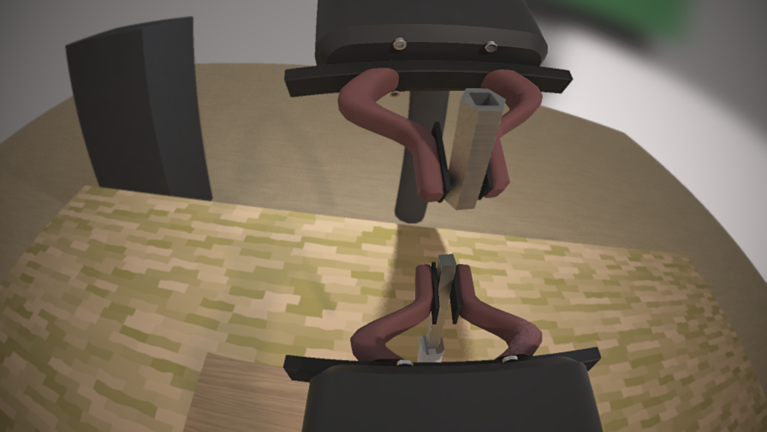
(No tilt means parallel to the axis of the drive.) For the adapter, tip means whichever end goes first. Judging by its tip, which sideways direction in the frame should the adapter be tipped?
Right
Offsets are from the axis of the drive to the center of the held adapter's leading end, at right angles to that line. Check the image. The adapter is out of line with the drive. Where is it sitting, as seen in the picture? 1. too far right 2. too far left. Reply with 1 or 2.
1
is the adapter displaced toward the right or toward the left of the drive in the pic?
toward the right
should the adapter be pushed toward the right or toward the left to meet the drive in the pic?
toward the left
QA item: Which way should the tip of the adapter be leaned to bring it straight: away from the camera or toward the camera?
The tip should be leaned 12.6° toward the camera.
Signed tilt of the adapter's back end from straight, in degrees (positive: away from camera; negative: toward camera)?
-12.6°
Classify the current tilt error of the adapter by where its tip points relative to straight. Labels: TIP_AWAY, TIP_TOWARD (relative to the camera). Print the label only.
TIP_AWAY
